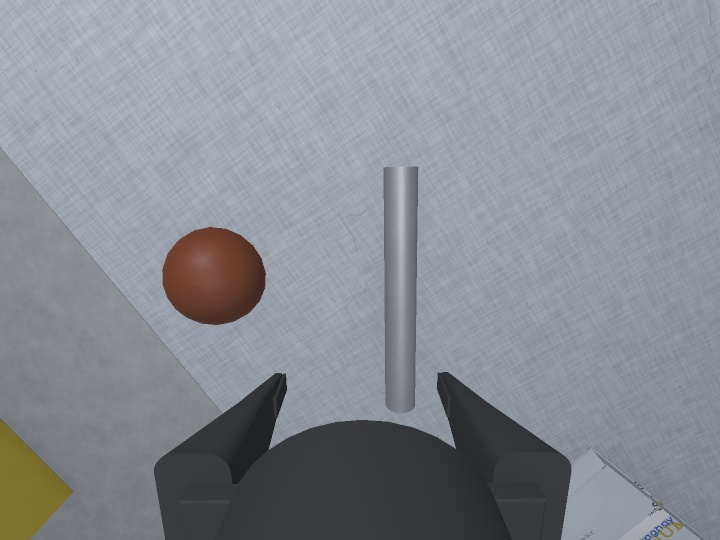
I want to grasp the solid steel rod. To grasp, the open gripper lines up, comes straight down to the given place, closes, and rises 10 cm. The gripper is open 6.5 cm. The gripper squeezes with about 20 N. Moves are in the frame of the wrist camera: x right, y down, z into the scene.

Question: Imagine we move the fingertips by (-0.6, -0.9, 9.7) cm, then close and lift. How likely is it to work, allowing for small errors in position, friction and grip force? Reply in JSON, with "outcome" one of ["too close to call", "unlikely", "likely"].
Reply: {"outcome": "unlikely"}

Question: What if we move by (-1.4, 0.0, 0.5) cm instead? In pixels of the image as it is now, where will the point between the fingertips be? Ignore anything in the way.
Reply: (331, 377)

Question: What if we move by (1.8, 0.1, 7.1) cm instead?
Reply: (390, 348)
